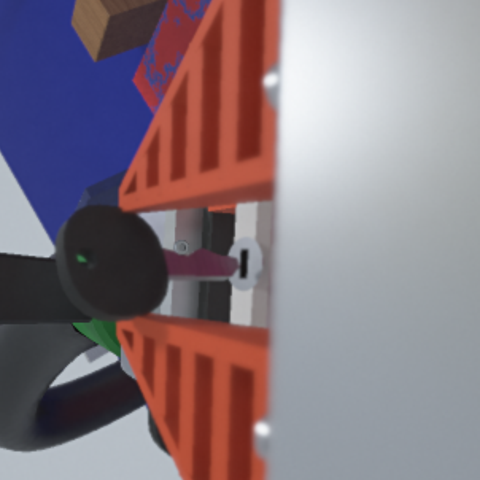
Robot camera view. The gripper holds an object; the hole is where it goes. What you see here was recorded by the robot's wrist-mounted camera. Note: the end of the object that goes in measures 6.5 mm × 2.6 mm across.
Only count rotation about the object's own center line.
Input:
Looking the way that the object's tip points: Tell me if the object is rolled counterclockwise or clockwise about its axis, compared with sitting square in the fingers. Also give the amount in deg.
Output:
counterclockwise, 22°

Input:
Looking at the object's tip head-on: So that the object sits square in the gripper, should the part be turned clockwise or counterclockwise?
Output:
counterclockwise

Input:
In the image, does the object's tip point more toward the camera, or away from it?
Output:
away
